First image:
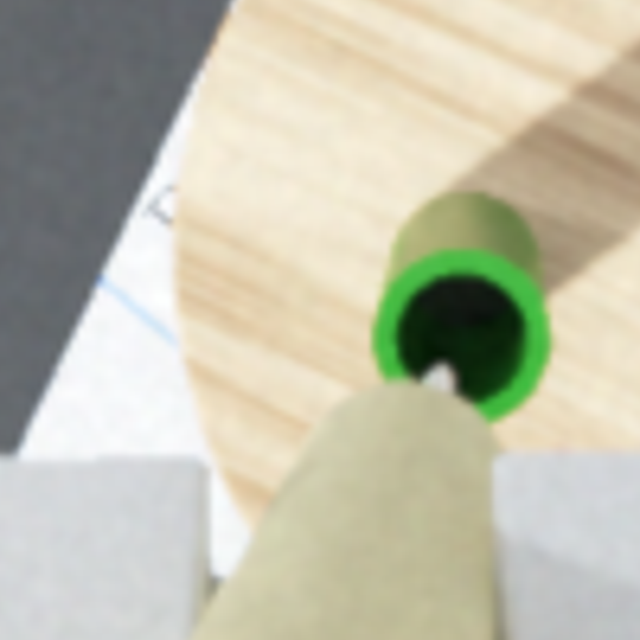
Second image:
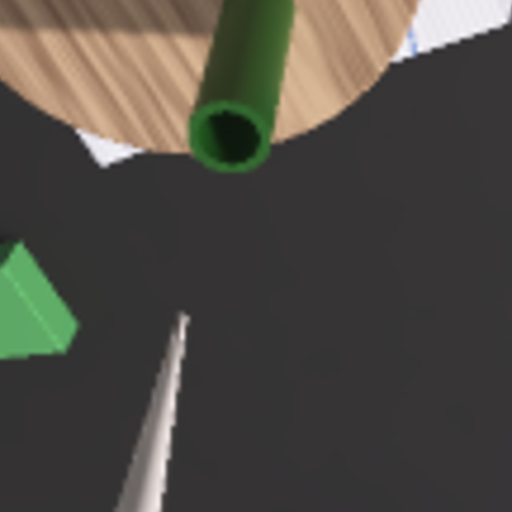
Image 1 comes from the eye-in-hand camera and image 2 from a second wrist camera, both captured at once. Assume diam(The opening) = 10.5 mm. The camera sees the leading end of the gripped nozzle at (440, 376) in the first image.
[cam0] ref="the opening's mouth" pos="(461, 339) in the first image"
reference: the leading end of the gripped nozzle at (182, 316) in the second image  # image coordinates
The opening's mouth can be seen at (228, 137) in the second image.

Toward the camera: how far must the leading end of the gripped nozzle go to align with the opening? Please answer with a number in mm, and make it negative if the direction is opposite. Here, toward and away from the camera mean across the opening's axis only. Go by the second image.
3.6
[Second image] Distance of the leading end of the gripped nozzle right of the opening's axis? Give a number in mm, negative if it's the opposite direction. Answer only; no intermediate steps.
-0.5
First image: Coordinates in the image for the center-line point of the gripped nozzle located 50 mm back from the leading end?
(396, 508)
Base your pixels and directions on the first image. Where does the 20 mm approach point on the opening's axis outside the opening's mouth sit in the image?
(460, 379)
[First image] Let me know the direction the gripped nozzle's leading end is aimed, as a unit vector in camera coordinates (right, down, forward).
[0.08, 0.01, 1.00]
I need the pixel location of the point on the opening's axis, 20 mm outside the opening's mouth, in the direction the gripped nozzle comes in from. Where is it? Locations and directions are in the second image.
(211, 210)
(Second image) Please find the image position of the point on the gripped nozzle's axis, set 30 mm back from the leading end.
(145, 481)
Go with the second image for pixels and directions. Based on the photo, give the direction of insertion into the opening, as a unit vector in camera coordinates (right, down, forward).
[0.22, -0.75, 0.62]
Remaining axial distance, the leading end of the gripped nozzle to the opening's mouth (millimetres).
40.8 mm
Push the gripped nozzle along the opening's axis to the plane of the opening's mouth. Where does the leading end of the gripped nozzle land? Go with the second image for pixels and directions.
(221, 154)
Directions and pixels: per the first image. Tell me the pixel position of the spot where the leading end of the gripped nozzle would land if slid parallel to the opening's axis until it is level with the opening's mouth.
(447, 294)
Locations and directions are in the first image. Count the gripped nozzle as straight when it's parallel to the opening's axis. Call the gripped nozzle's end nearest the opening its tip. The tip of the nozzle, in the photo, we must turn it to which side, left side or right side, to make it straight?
left
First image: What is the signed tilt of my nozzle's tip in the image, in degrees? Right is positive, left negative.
1.7°
